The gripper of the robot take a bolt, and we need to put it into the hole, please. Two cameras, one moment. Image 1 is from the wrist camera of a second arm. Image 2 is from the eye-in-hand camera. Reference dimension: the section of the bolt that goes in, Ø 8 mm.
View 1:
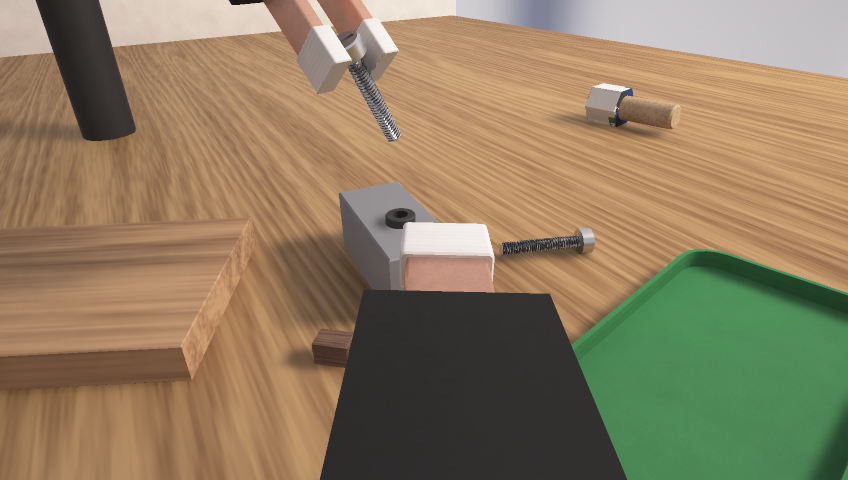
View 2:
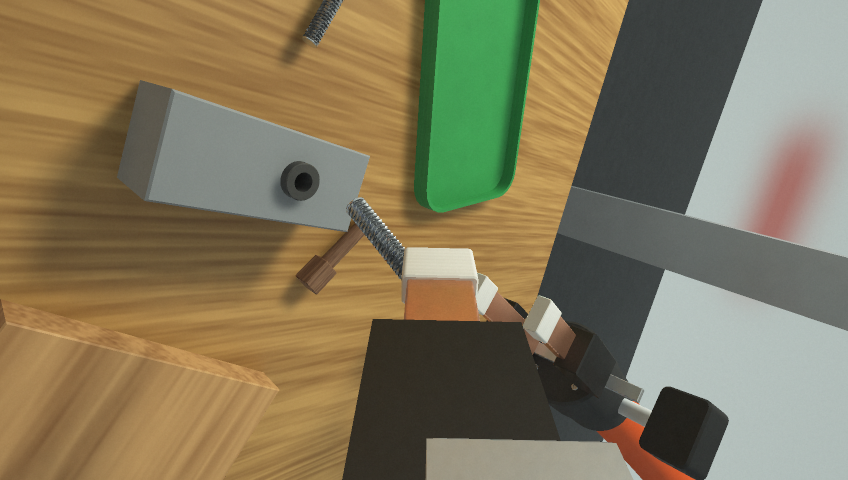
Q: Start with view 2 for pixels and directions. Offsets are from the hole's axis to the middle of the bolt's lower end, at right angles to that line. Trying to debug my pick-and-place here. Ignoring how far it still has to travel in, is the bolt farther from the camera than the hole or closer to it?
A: Closer

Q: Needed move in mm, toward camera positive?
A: -5 mm

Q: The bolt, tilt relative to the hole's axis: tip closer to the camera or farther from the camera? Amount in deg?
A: 16 deg closer

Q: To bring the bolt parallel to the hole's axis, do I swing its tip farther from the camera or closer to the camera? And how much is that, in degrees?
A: 16 deg farther
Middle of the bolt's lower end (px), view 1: (394, 137)
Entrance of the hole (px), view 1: (400, 214)
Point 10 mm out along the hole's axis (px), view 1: (399, 197)
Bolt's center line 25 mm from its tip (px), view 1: (373, 98)
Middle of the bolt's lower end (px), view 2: (354, 204)
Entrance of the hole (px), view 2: (303, 182)
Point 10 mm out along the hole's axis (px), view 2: (316, 188)
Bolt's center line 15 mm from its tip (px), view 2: (379, 234)
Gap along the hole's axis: 41 mm
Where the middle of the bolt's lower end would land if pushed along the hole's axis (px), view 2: (294, 178)
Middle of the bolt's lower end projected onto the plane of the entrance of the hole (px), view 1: (398, 210)

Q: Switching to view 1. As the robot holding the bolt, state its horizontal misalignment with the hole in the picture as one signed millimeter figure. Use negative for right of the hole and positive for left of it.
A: +1 mm

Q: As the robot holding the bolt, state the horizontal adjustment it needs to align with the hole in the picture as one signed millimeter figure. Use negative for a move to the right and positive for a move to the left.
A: -1 mm
